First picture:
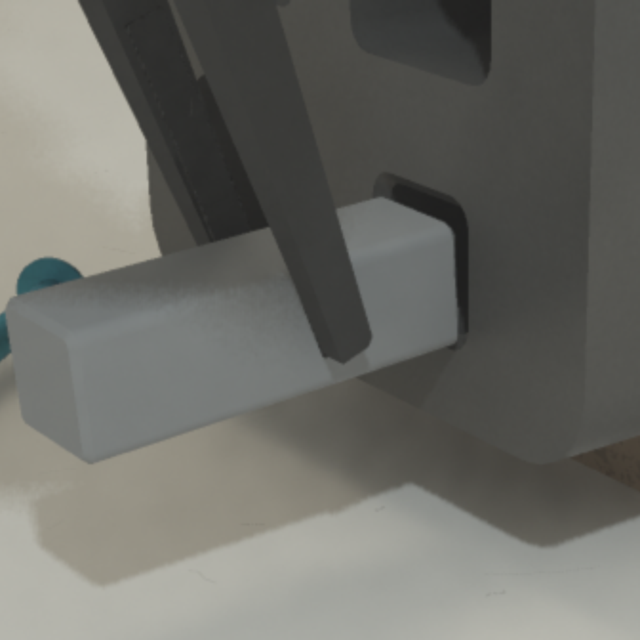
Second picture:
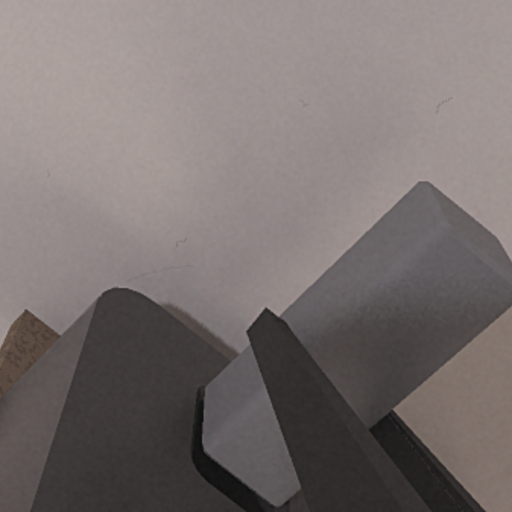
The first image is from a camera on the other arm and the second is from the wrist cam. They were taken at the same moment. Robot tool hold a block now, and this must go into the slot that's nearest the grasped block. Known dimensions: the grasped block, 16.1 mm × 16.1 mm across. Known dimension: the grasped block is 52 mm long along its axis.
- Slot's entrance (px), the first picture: (419, 261)
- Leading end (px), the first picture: (421, 268)
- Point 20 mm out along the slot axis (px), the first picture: (286, 290)
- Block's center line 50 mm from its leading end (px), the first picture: (62, 377)
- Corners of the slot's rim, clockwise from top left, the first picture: (380, 181), (460, 212), (460, 341), (382, 306)
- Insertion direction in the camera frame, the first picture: [0.73, -0.26, 0.63]
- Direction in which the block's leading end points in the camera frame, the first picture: [0.73, -0.31, 0.60]
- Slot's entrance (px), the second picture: (241, 455)
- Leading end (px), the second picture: (238, 446)
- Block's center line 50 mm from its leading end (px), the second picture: (462, 241)
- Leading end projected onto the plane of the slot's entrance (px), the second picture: (235, 448)
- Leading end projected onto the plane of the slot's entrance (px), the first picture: (425, 268)

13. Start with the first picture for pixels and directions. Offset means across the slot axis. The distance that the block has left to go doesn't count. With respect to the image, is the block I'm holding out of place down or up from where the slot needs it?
down

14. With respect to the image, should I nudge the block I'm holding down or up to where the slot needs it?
up

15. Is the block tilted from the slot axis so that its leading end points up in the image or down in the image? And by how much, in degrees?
Up, 4°

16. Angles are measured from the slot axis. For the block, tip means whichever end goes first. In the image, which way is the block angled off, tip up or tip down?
Tip up

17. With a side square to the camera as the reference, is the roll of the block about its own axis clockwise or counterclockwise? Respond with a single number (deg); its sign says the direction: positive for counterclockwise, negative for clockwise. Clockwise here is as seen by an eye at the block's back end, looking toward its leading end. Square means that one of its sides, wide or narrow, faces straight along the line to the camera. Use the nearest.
-25

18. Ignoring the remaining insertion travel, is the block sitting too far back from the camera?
No.

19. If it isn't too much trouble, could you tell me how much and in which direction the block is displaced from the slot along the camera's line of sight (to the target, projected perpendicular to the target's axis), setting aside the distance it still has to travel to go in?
0.9 mm toward the camera

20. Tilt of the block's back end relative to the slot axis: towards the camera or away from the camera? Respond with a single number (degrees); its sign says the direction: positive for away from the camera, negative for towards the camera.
+1

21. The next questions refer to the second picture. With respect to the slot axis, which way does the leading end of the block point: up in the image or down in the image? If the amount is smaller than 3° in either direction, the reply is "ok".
ok

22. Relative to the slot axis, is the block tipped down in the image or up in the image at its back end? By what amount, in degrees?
Up, 2°
